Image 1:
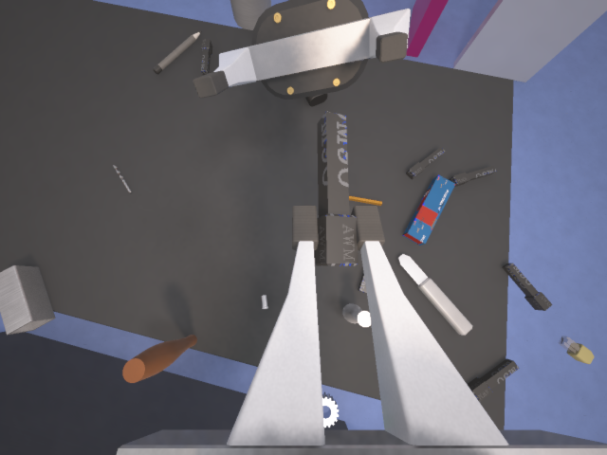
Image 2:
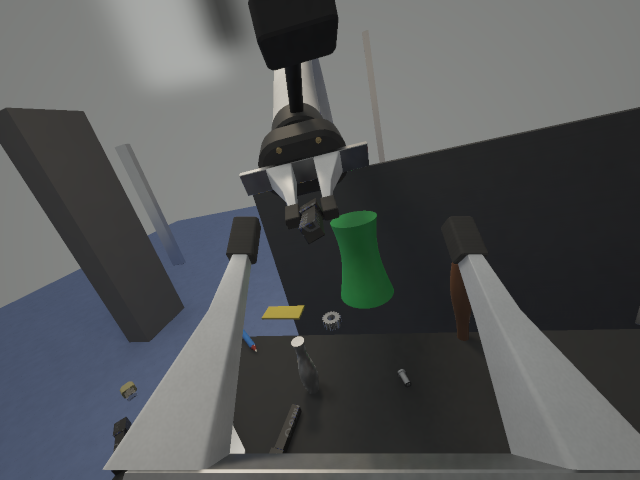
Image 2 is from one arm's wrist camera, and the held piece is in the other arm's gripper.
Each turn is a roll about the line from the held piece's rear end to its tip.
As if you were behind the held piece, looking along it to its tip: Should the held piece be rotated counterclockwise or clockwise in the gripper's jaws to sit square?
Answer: Counterclockwise

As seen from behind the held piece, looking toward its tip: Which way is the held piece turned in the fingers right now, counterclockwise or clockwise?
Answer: Clockwise

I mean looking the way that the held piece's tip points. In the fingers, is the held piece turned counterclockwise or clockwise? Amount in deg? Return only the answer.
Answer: Clockwise, 18.0°
